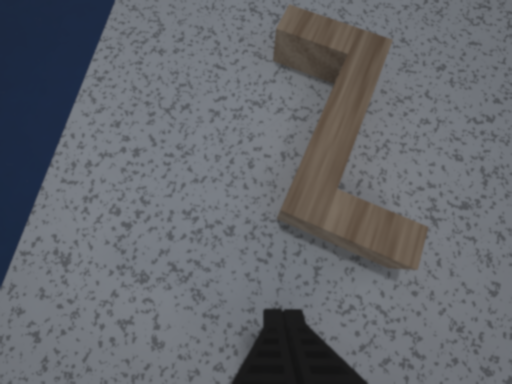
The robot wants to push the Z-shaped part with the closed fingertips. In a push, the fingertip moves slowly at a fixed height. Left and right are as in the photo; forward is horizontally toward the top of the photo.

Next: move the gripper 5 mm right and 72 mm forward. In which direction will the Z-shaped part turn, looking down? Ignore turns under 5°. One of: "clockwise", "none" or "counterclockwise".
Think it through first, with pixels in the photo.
The push goes from (282, 322) to (287, 164).
In the photo, it goes mostly up.
The center of mass is at (335, 127).
The push's line passes left of the center of mass.
Pushing up, left of the center of mass, turns it clockwise.
Answer: clockwise

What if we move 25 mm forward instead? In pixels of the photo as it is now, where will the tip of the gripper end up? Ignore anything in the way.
(280, 260)
